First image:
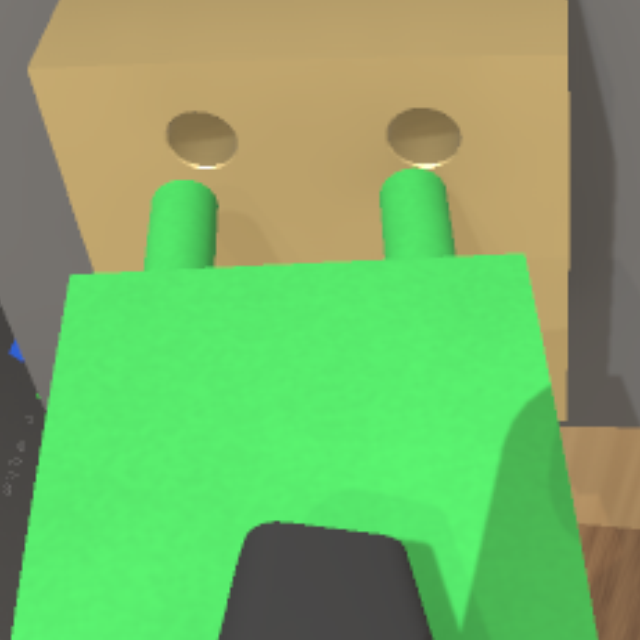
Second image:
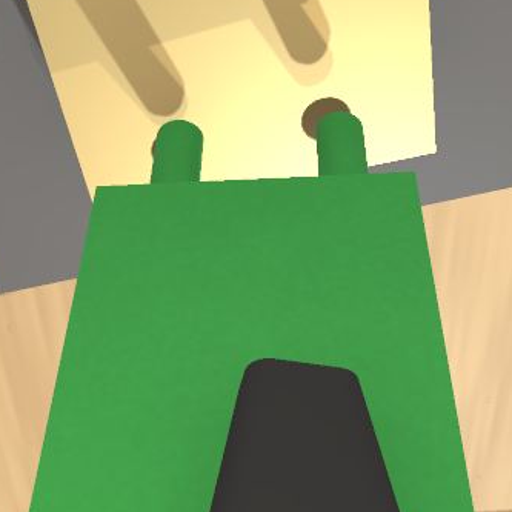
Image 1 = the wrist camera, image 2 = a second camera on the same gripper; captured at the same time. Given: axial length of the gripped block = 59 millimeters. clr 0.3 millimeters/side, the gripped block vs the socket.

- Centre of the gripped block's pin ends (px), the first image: [298, 196]
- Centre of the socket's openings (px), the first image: [310, 139]
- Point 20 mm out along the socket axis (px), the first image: [273, 316]
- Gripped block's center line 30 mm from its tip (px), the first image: [302, 473]
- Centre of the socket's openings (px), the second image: [251, 134]
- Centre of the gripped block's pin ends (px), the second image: [259, 131]
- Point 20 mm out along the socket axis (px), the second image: [276, 234]
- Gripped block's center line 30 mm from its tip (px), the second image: [256, 325]
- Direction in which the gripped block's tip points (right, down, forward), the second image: [0.00, -0.67, 0.74]
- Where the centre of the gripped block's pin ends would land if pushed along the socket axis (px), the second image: [255, 114]
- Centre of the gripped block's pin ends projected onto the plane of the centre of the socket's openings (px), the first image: [305, 164]

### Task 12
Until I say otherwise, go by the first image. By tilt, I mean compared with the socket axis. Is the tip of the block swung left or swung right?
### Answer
It's swung left.

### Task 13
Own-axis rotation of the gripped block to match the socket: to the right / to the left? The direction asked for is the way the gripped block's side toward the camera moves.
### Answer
Left

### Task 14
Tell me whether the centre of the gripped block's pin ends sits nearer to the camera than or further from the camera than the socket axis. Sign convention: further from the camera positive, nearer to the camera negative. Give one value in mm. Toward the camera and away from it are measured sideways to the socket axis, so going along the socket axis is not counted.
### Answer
+3

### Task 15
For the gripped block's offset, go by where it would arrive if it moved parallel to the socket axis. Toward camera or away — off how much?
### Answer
3 mm away from the camera.

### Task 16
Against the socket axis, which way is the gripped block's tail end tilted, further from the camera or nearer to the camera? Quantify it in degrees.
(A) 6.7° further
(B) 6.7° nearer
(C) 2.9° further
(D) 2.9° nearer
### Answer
B

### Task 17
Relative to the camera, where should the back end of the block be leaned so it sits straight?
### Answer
Away from the camera
